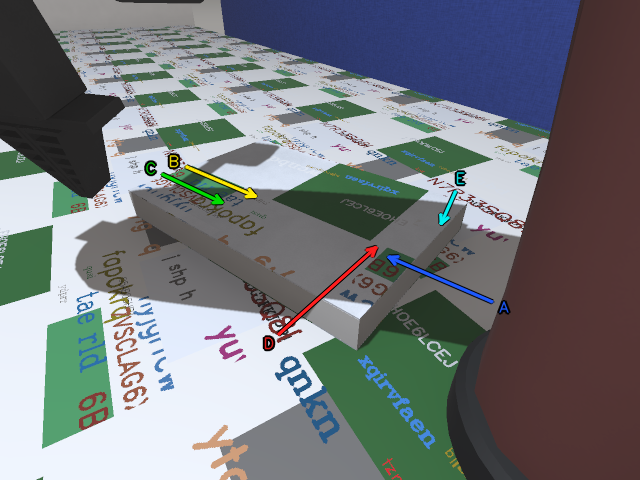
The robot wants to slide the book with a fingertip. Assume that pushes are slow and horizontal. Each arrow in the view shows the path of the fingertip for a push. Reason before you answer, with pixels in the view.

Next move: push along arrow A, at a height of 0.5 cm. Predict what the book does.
Center of mass: [293, 209]
Path: [491, 301] to [389, 257]
The line of the push goes through the center of mass.
That leaves almost no lever to turn it.
Answer: It slides along with almost no turn.
